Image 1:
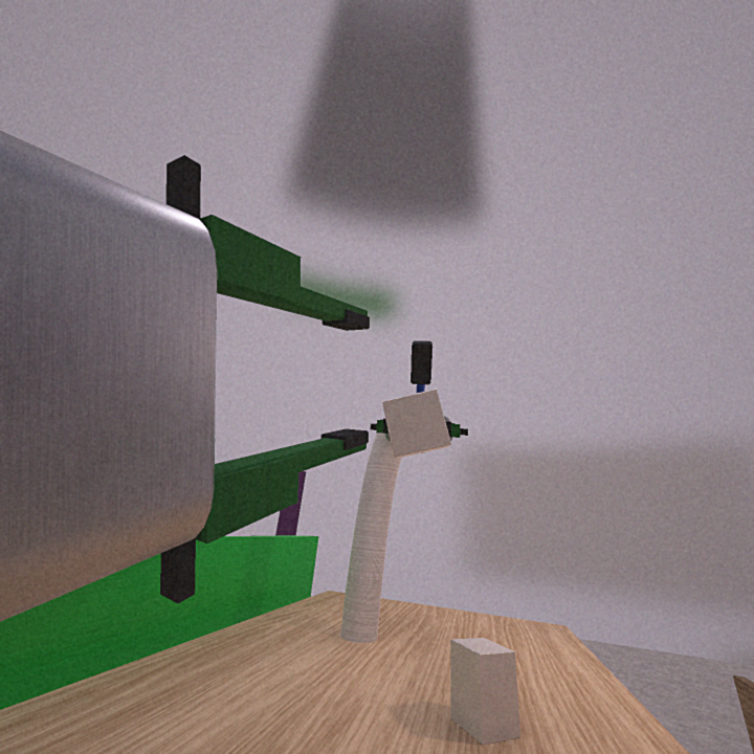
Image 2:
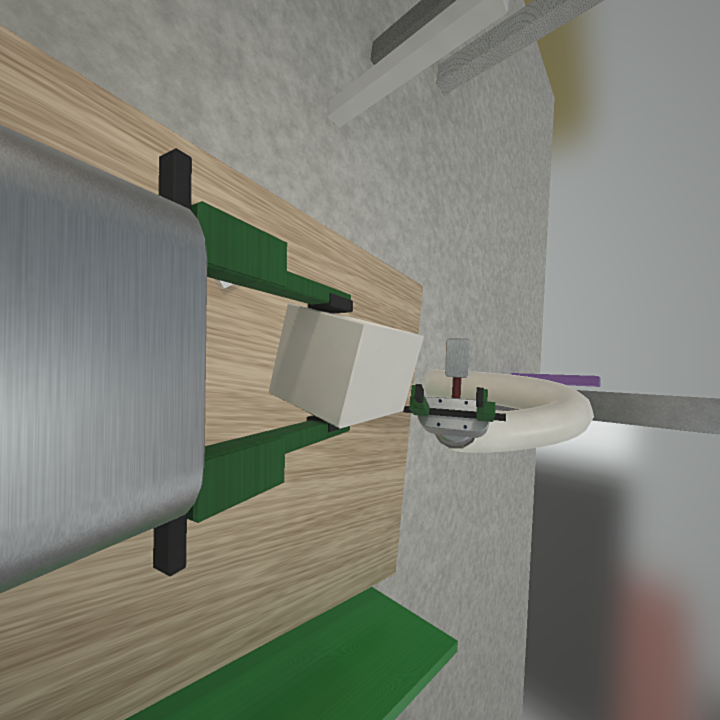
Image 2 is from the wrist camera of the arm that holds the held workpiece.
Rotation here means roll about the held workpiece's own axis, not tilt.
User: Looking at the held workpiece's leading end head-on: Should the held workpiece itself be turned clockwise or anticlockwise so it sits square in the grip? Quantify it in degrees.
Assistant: Clockwise, 16 degrees
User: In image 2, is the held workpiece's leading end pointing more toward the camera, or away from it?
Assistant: Away
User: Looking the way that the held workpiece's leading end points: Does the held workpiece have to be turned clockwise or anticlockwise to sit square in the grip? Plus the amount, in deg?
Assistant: Anticlockwise, 16 degrees
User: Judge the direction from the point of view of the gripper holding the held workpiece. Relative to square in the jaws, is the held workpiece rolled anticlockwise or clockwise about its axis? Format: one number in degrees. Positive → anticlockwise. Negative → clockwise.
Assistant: -16
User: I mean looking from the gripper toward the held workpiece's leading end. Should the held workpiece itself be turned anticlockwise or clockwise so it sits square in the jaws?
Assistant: Anticlockwise
